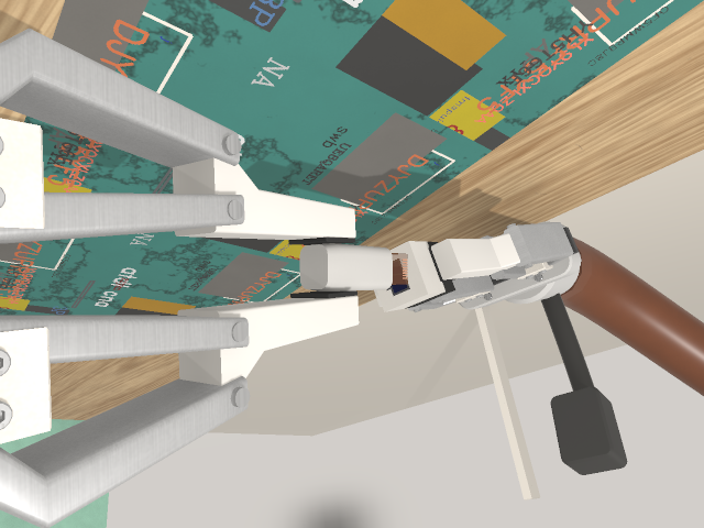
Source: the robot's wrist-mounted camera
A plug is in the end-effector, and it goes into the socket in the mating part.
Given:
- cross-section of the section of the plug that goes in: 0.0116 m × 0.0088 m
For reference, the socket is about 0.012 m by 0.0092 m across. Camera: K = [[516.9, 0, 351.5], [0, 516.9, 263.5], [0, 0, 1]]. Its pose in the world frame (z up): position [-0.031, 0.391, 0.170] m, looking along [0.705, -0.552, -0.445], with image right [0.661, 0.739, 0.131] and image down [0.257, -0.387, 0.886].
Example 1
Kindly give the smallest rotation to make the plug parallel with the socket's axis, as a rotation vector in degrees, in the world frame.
[0, 2, 0]

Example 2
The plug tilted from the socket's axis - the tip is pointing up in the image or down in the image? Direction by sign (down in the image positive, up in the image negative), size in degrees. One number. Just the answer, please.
2.4

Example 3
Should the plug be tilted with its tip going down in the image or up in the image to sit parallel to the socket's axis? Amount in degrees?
Up, 2.4°

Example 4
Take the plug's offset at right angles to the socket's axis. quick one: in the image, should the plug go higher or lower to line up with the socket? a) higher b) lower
b

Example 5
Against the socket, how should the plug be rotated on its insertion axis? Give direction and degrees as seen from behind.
Anticlockwise 20.1°

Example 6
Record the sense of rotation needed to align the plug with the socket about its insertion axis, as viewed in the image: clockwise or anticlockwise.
anticlockwise

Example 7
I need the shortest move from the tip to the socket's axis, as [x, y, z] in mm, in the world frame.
[-0.2, -11.7, -0.8]

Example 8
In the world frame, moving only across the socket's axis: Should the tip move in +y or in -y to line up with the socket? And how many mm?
-y, 11.7 mm

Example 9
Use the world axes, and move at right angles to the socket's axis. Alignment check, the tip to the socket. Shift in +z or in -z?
-z

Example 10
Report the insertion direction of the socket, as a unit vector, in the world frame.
[0.95, 0.00, -0.30]

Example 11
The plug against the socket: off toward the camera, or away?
toward the camera

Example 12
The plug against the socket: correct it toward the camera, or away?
away

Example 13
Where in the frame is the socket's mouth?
(396, 277)

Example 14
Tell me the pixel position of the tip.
(400, 269)

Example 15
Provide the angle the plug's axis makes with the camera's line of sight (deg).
31.4°

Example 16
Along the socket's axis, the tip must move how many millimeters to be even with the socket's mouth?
15.0 mm

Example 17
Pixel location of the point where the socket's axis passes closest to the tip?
(376, 278)

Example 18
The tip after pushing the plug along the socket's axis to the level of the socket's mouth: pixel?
(419, 268)
